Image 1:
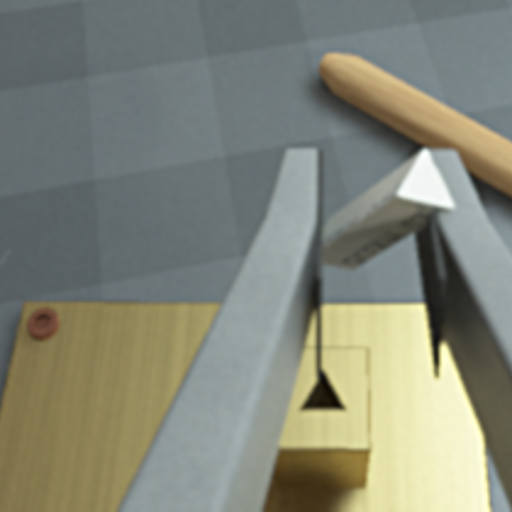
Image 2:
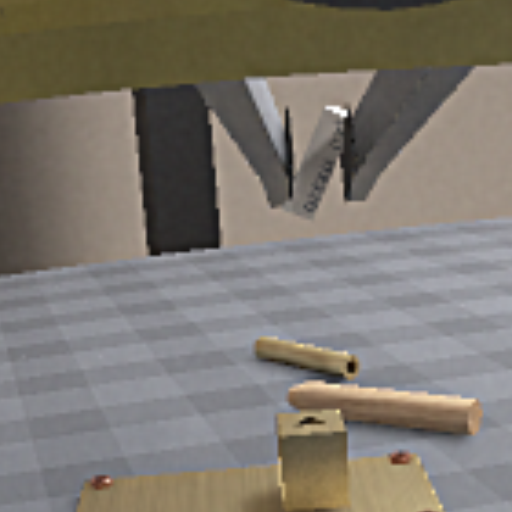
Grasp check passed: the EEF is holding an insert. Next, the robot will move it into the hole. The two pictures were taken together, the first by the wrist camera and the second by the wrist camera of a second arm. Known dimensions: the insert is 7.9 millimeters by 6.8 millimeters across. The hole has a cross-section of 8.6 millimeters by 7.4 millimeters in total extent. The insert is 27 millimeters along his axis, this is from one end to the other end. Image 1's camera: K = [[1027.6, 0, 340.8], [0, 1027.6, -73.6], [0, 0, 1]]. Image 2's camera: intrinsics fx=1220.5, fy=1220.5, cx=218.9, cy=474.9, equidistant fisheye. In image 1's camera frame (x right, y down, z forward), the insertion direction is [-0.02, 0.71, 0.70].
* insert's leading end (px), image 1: (328, 249)
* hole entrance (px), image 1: (323, 396)
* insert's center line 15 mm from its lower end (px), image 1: (379, 214)
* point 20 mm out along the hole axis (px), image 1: (324, 348)
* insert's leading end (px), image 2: (296, 212)
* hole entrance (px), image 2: (309, 421)
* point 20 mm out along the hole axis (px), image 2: (304, 344)
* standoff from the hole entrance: 53 mm
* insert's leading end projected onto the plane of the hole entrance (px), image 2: (310, 421)
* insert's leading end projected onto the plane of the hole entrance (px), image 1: (324, 396)
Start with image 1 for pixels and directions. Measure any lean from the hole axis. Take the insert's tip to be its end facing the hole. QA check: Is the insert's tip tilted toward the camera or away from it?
The tip is tilted 9° away from the camera.
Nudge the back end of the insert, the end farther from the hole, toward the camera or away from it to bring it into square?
Away from it
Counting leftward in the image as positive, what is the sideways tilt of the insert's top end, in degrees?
-25°
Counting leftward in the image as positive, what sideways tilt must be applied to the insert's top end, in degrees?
25°
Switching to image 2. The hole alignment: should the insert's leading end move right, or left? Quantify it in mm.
0 mm
